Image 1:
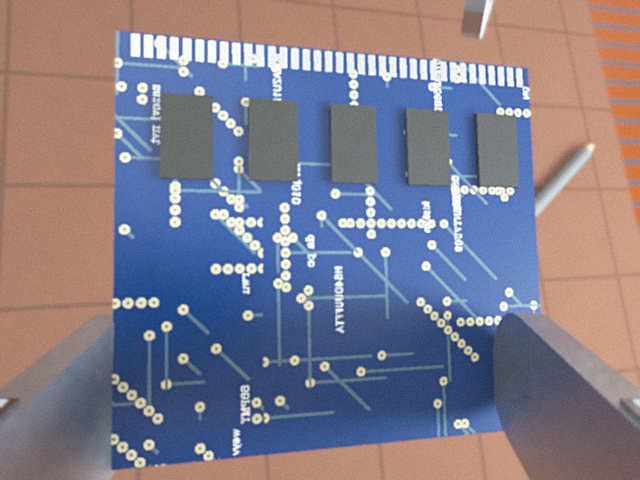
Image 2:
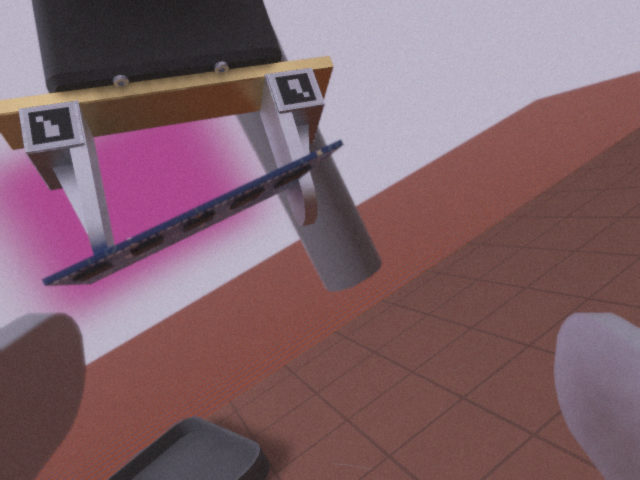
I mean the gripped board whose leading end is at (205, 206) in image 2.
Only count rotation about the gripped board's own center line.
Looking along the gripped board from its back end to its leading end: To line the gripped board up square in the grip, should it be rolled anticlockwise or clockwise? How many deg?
14 degrees anticlockwise

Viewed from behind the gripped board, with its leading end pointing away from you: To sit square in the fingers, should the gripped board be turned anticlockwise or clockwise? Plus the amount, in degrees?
14 degrees anticlockwise

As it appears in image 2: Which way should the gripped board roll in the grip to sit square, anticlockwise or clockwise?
Clockwise

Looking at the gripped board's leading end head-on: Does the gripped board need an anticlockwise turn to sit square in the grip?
No
